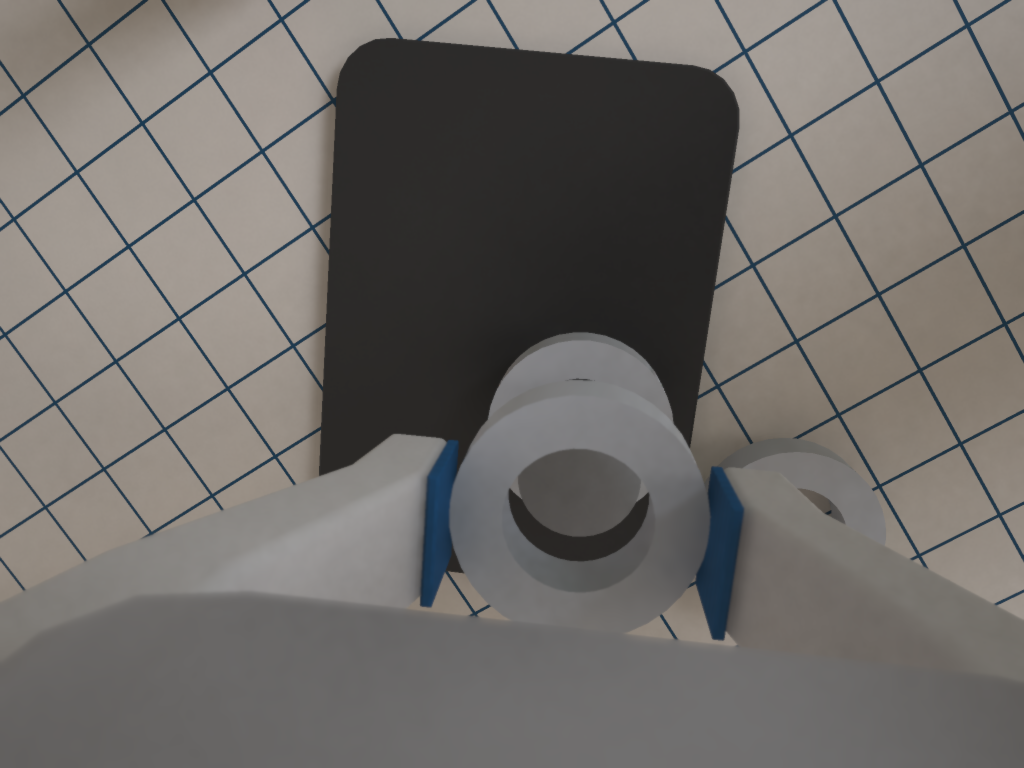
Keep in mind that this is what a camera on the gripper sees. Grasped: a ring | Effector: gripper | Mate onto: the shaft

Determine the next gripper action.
It's lined up and straight, so slide it straight on.
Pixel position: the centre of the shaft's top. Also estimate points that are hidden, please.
[579, 479]
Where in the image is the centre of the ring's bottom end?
[578, 496]
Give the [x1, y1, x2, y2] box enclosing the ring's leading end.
[460, 379, 699, 605]
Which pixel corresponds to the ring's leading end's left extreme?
[460, 493]
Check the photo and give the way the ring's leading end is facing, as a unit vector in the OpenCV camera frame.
[0.08, -0.22, 0.97]
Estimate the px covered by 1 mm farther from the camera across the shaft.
5.6
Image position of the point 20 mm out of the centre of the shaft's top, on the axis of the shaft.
[578, 523]
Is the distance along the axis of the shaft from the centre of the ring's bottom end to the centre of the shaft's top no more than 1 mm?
no
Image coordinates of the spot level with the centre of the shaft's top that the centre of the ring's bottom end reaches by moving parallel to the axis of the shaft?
[578, 479]
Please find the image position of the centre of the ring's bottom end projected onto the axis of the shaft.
[578, 495]
